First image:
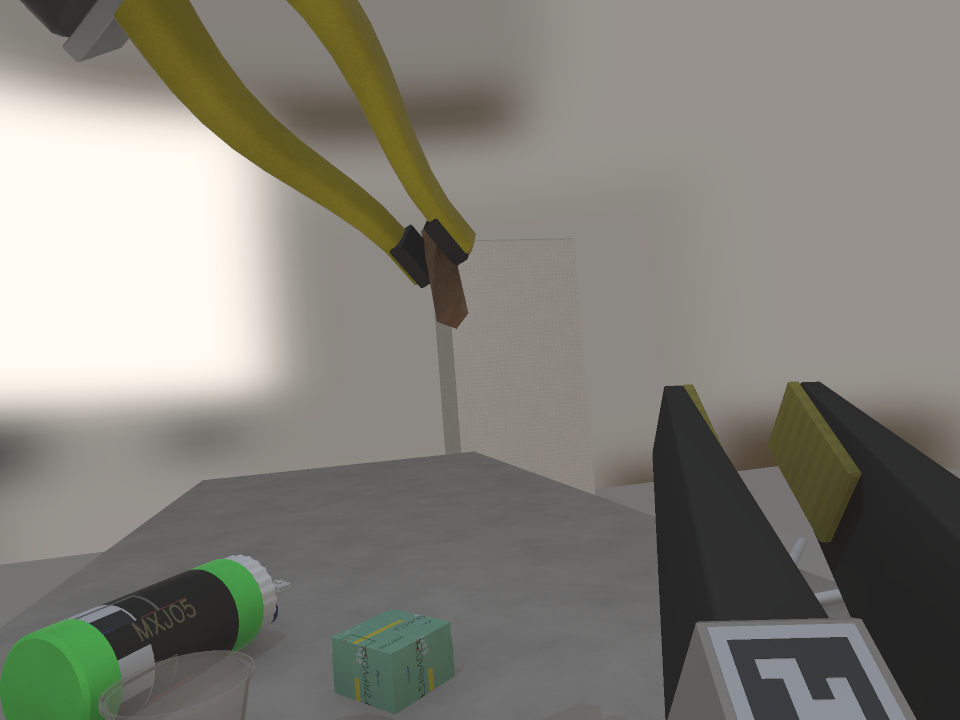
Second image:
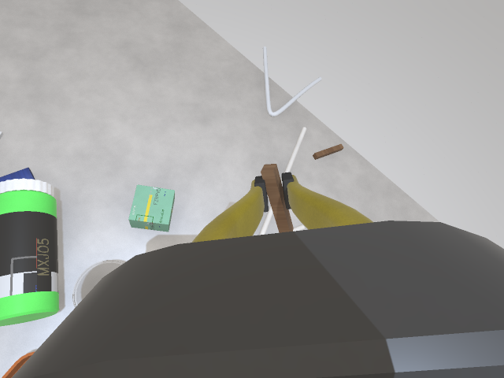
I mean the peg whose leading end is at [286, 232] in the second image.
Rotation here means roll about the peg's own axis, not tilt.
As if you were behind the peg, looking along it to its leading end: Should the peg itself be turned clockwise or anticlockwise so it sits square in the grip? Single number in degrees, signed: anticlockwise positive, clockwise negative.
19
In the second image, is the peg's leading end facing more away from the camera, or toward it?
away
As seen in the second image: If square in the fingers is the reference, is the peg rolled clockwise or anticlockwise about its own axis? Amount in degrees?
clockwise, 19 degrees
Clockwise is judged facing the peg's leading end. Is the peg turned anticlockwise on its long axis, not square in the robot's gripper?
yes
